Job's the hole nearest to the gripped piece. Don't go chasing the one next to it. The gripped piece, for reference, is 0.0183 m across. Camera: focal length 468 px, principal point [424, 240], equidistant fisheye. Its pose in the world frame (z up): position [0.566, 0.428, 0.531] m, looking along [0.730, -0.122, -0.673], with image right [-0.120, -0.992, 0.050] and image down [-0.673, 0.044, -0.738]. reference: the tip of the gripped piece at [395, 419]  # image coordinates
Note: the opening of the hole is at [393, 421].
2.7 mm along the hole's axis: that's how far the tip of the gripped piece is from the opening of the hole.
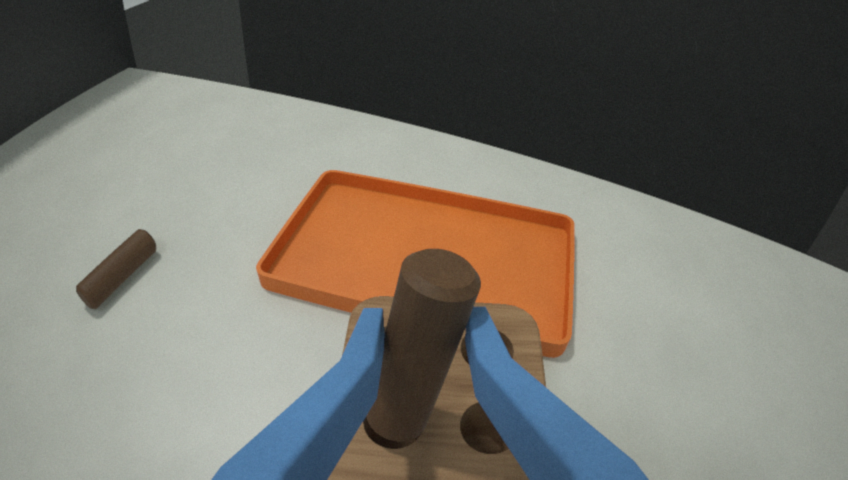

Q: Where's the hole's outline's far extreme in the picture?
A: [393, 395]
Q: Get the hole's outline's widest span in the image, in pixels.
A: 61 px
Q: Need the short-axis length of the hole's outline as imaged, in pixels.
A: 53 px
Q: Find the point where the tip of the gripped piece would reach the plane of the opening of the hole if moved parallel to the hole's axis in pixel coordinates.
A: [395, 423]
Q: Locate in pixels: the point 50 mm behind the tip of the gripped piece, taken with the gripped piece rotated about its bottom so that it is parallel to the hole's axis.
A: [396, 317]
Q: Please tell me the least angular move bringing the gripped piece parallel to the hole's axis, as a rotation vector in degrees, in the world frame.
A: [-11, -8, 0]
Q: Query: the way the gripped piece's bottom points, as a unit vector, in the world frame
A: [-0.14, 0.19, -0.97]
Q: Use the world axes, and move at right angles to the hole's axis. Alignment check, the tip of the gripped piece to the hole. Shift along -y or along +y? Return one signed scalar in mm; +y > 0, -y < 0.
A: 0.6
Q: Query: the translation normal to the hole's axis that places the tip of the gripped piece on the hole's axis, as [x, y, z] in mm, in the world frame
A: [0.7, 0.6, 0.0]
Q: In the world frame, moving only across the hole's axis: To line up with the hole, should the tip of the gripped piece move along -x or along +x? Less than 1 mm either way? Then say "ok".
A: ok
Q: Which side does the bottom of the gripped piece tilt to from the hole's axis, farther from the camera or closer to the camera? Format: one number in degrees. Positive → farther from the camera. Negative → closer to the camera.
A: -9
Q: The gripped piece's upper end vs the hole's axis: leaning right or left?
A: Right
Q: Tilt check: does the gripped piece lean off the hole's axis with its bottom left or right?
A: Left
